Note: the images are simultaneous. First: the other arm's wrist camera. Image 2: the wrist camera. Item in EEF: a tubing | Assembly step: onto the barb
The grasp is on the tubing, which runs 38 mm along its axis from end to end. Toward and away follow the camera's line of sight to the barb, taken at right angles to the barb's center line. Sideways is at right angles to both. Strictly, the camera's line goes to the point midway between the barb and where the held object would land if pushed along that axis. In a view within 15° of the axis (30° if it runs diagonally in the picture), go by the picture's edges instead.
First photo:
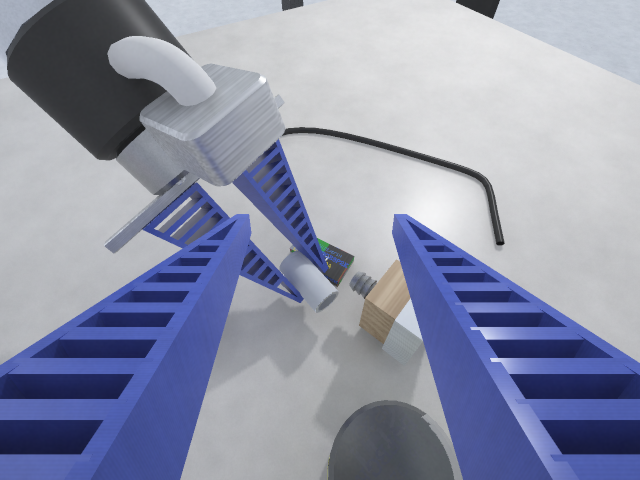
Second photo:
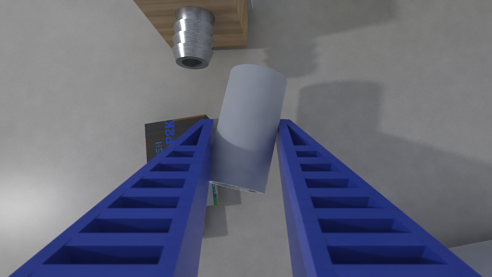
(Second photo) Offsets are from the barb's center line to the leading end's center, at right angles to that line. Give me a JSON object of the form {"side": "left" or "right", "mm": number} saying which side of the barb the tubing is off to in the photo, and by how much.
{"side": "right", "mm": 23.1}
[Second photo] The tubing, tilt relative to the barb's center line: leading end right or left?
right
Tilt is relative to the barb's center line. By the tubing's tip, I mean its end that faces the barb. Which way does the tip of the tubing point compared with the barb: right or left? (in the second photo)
Right
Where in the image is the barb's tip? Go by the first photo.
(354, 278)
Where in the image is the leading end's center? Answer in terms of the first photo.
(327, 302)
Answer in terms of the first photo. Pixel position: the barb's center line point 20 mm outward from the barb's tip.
(330, 262)
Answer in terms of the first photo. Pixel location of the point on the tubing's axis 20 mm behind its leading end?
(307, 280)
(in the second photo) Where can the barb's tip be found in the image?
(192, 63)
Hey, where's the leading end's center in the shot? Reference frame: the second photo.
(259, 76)
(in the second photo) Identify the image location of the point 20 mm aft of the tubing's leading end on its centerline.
(246, 132)
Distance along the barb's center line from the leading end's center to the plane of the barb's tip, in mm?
4.3 mm
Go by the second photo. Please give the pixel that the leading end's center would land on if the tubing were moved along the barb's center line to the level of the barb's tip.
(259, 65)
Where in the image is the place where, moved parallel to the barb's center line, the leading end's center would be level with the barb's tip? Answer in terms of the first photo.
(332, 306)
